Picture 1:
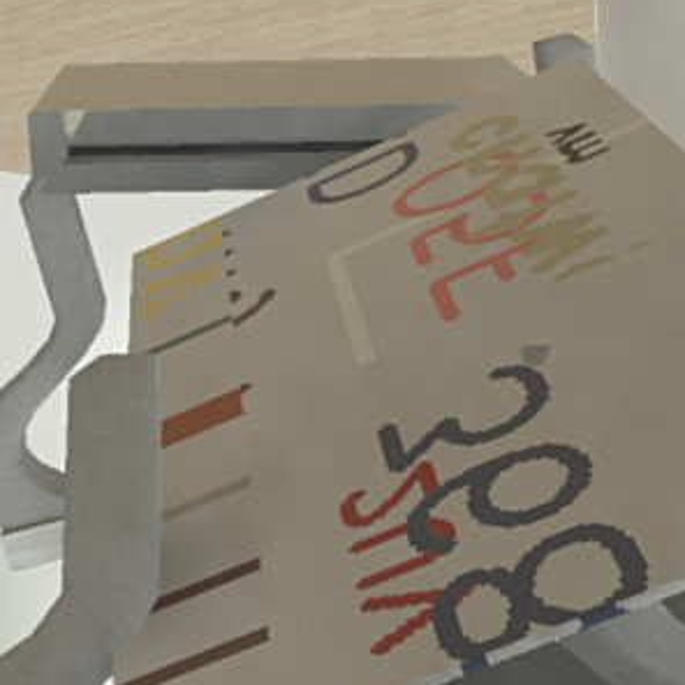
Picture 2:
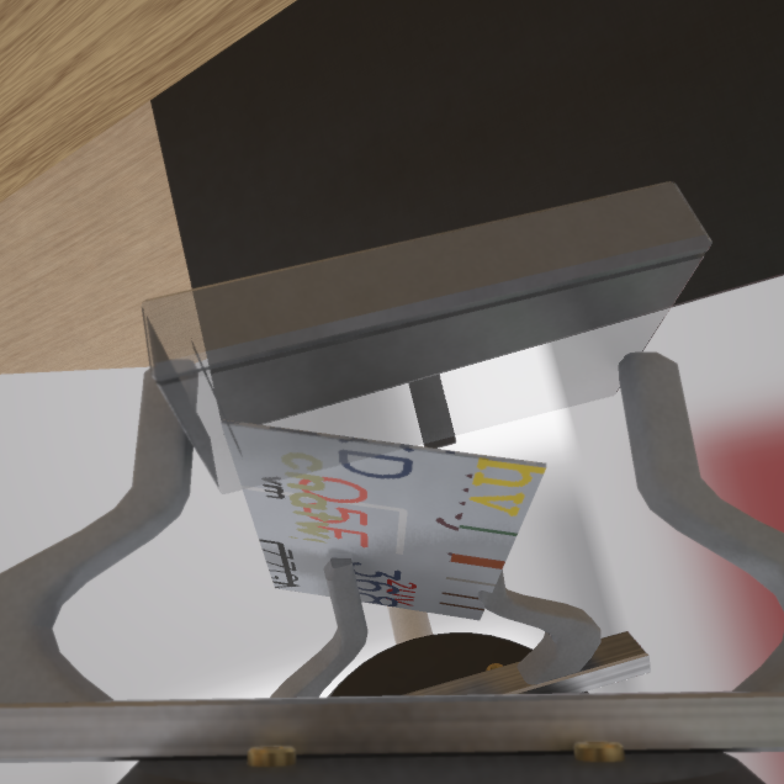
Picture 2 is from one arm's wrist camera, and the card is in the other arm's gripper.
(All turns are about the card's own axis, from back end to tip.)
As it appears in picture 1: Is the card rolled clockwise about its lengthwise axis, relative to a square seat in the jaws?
no
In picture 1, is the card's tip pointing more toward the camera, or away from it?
away
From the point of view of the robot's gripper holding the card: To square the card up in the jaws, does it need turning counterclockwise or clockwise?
clockwise
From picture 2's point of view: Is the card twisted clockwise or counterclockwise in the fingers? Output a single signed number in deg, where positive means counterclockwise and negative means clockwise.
-23
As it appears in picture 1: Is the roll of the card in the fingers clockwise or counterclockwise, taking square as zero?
counterclockwise
